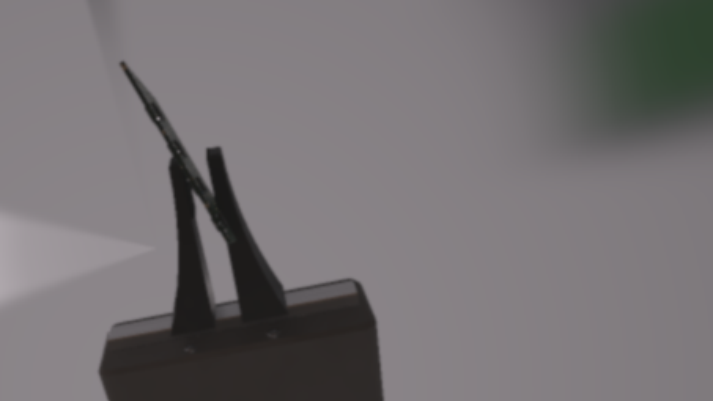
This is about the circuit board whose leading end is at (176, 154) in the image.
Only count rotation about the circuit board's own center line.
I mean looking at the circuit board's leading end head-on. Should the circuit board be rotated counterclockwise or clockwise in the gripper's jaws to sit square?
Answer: clockwise
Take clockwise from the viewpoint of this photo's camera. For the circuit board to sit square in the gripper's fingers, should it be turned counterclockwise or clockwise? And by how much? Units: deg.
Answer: 20° clockwise
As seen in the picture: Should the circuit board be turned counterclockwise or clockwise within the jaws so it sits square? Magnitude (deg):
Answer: 20° clockwise
